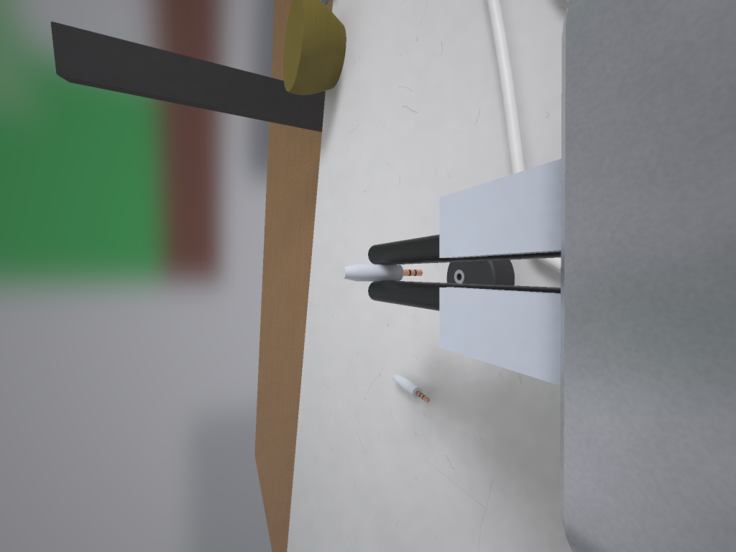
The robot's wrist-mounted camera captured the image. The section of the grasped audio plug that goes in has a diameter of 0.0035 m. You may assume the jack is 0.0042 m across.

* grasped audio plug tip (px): (421, 272)
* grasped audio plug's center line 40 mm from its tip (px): (352, 272)
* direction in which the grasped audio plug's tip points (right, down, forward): [0.89, -0.01, 0.45]
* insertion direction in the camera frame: [0.89, -0.01, 0.45]
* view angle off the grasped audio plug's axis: 54.3 degrees
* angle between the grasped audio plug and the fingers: 90.0 degrees
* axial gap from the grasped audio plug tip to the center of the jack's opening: 28.4 mm
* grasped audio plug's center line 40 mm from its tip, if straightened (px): (352, 272)
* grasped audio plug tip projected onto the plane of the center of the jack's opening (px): (462, 272)
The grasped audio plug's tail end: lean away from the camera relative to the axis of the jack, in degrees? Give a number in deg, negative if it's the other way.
0.0
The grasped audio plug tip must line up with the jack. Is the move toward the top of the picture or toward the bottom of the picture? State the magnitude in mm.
down, 2.4 mm
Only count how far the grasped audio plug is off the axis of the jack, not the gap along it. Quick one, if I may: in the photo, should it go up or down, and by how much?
Down, 2.4 mm
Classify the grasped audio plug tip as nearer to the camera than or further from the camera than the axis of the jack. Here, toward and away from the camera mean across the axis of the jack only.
nearer
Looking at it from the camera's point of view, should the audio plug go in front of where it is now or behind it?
behind
